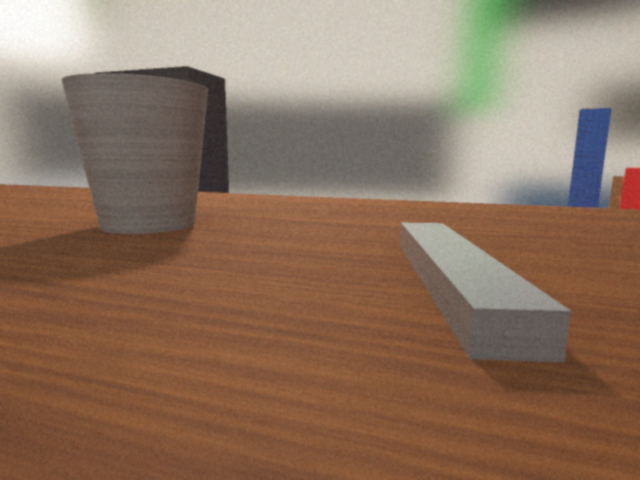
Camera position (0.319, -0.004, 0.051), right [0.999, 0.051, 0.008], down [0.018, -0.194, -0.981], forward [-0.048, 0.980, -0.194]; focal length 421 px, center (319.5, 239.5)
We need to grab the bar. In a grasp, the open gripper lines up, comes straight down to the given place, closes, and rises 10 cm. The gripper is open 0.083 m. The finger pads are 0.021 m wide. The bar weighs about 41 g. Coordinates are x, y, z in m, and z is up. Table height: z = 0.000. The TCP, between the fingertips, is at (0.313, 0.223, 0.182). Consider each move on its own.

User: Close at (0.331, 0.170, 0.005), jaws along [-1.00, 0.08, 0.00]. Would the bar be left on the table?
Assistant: Yes.

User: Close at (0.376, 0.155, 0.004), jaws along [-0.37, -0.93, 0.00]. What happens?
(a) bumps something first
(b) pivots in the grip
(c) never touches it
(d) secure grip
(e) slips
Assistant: a

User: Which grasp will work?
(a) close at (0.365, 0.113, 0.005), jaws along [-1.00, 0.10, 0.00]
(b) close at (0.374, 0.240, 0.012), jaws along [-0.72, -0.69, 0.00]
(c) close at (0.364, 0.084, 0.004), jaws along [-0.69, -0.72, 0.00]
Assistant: (a)

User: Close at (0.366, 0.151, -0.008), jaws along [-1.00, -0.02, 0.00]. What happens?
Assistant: A finger hits the table on the way in.
